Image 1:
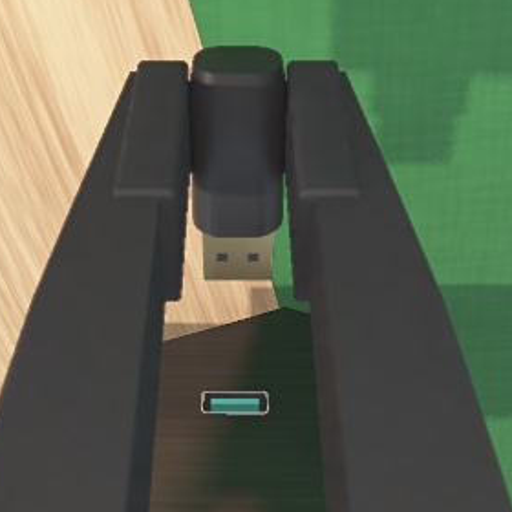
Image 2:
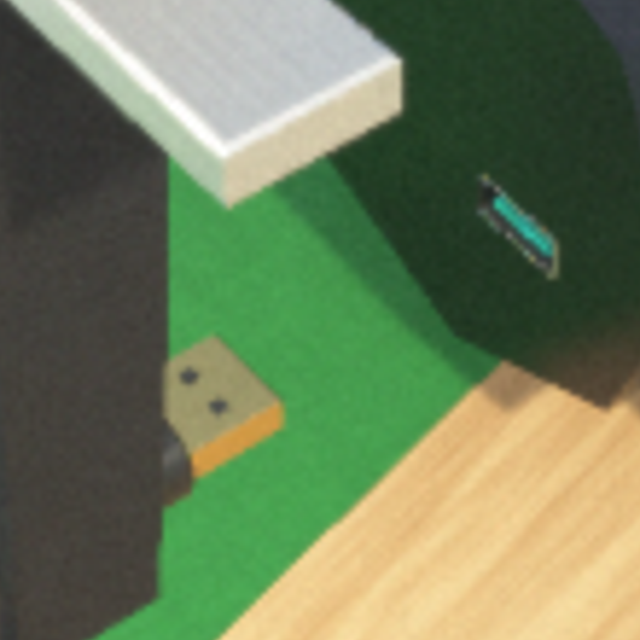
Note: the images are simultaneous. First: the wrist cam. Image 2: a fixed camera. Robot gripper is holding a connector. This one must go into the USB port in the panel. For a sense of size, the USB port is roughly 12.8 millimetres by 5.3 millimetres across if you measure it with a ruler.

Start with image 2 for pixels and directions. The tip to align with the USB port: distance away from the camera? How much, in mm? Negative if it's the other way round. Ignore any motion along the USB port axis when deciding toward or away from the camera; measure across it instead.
-0.4

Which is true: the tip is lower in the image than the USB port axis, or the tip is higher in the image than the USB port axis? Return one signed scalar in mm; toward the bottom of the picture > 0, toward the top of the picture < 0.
+0.1

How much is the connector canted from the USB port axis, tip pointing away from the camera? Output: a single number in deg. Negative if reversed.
+0.4
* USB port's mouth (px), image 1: (235, 402)
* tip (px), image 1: (237, 272)
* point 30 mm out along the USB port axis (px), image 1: (236, 298)
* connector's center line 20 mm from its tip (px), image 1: (237, 182)
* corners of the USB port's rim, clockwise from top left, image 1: (203, 392), (266, 392), (266, 412), (203, 412)
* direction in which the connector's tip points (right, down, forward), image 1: [0.00, 0.86, 0.52]
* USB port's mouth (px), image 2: (516, 225)
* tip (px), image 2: (249, 379)
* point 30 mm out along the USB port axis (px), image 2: (296, 351)
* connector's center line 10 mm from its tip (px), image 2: (171, 425)
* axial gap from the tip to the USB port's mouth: 36.1 mm
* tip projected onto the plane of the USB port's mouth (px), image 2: (516, 227)
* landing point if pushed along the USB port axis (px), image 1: (235, 401)
